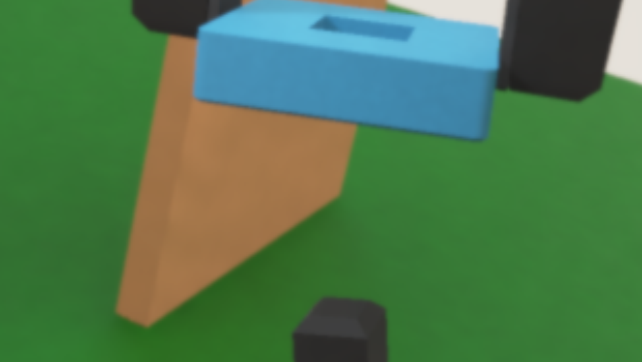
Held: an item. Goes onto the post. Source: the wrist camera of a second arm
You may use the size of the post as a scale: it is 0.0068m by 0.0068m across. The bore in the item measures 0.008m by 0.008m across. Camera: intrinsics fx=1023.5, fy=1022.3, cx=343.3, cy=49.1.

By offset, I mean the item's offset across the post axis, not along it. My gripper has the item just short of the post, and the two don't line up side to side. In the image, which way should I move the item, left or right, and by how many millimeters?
Left, 2 mm
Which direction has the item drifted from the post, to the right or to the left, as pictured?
It has drifted to the right.
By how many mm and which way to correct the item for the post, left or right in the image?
2 mm left
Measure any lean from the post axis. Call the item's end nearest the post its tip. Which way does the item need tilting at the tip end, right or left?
Right
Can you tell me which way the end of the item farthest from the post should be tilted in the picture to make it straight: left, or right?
Left
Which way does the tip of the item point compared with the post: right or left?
Left
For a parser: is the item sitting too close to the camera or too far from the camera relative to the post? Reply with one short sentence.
It is too close to the camera.
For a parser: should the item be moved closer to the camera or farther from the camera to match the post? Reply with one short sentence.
It should be moved farther from the camera.
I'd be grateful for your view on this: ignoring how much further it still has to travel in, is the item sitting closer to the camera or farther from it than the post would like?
closer
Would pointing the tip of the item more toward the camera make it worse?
No
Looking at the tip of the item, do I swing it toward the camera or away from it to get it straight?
Toward
